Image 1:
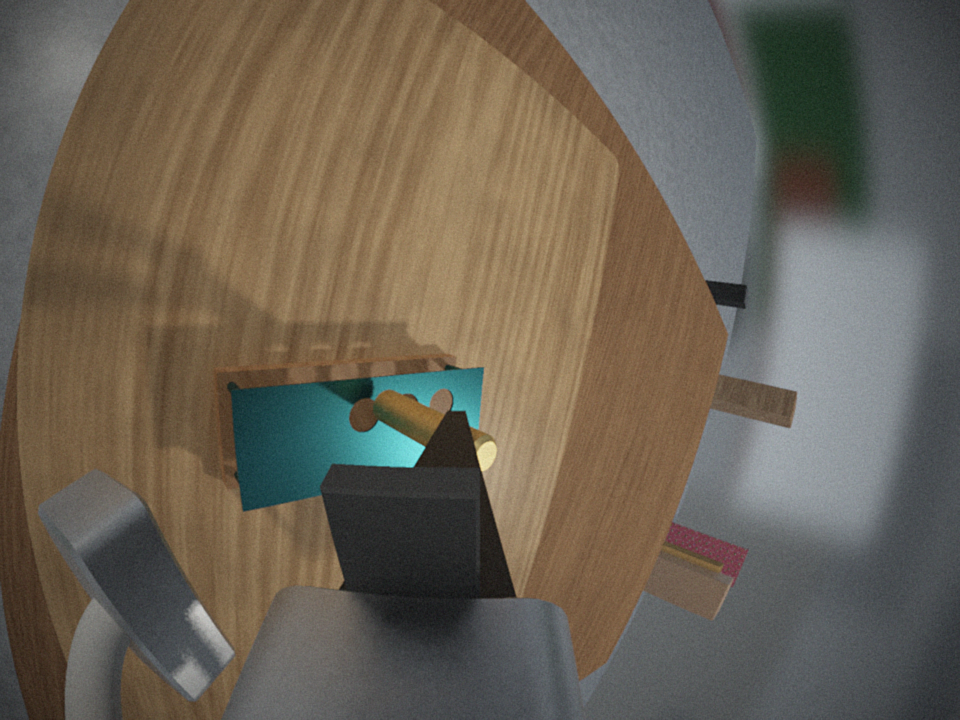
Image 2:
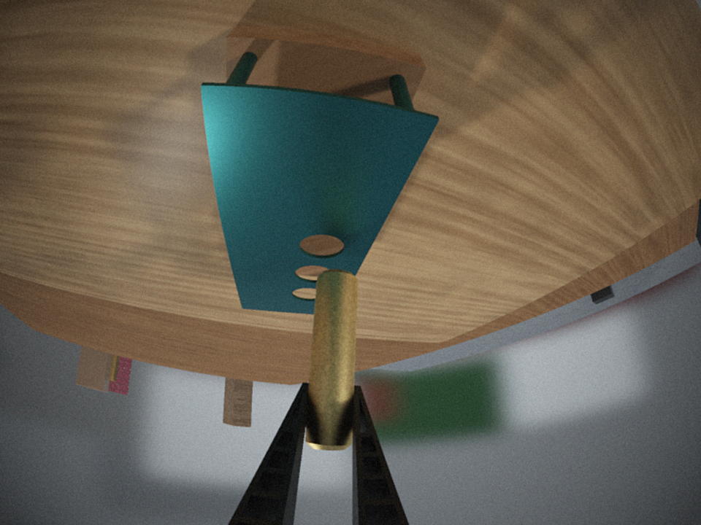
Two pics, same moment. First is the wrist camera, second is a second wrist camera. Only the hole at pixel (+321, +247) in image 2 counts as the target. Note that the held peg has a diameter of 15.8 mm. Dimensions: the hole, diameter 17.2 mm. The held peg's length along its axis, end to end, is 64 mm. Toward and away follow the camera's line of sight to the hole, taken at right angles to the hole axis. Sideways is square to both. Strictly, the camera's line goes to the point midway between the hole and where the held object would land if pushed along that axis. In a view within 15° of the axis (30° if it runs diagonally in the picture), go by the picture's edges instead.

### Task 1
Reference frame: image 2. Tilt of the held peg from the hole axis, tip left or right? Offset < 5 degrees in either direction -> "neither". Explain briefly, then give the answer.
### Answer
Tip at x=337, y=275
50 mm back along its center line: x=330, y=408
If it were straight, that would be at x=338, y=408
The difference has a component of 8.4 px left
At about 2.95 px/mm, that's 8.4 / 2.95 = 2.8 mm
Its back end leans asin(2.8 / 50) = 3° that way, so its tip points right
Answer: neither
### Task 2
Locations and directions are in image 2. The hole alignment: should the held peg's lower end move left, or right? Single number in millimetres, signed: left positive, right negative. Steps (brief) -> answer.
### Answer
Tip at x=337, y=275, hole at x=321, y=247
Gap along the axis ≈ 8.5 mm
Pushed straight in, it lands at x=337, y=256
Its miss has a component of 16.1 px right
Scale that way ≈ 2.56 px/mm
Offset = 16.1 / 2.56 = 6.3 mm
Answer: 6.3
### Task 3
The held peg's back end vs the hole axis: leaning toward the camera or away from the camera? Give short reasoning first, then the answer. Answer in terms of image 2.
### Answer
If it were straight, the held peg would be seen about 64° from end-on
It's seen about 66° from end-on
Its back end leans 66 - 64 = 2° away from the camera, so its tip points toward the camera
Answer: Away
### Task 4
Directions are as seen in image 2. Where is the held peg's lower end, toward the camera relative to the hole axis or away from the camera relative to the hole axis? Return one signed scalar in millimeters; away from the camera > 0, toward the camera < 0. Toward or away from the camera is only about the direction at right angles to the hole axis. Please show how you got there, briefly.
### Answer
Image 2: tip at x=337, y=275, hole at x=321, y=247
Image 1: tip at x=384, y=404, hole at x=364, y=415
Let g be the gap along the axis, d the offset away from image 2's camera, and s the offset to the right in image 2
s ≈ 6.3 mm
In image 2 it looks 10.7 mm out along the axis: 0.85 g + 0.52 d - 0.02 s = 10.7
In image 1 it looks -9.2 mm across the axis (down is positive): -0.68 d - 0.74 s = -9.2
Solving: g = 8.7 mm, d = 6.7 mm
Answer: 6.7
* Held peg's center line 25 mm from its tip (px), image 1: x=417, y=422
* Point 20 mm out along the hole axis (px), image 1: x=386, y=428
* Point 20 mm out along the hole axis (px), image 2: x=320, y=296
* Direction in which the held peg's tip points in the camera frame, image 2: [0.04, -0.90, 0.44]
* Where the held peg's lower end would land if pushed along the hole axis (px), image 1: x=375, y=399
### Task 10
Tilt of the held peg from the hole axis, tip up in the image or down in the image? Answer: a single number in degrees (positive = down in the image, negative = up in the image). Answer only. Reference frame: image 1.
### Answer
-1
